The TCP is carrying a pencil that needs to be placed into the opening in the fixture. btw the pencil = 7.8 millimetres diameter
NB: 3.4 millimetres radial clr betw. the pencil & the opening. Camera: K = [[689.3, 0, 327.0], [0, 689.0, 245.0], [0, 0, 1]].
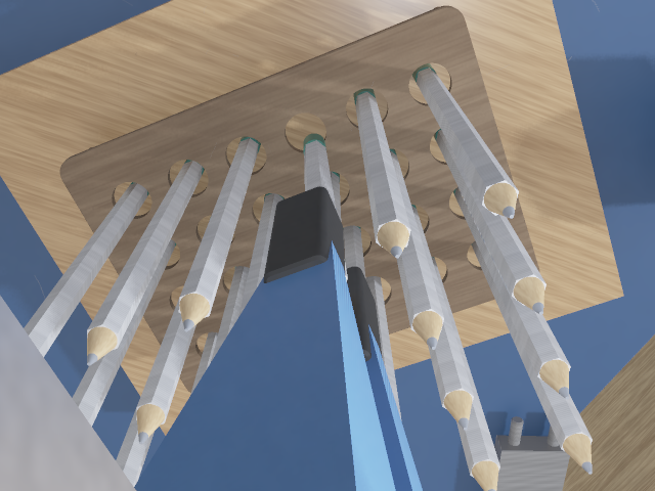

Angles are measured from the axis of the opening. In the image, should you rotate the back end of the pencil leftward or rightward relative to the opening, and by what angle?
Leftward, 2°
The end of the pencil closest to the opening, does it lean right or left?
It leans left.
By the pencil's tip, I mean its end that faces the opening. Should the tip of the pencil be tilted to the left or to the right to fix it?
The tip should be tilted to the right.
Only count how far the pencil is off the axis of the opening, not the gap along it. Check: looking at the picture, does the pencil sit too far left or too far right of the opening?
Too far right
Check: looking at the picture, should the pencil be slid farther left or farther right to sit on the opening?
Farther left
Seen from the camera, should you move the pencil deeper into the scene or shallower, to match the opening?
Shallower
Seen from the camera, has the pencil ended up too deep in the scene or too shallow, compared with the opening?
Too deep
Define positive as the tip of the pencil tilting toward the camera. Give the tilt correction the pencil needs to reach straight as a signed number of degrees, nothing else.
6
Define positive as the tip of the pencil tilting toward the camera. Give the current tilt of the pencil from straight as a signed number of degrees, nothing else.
-6
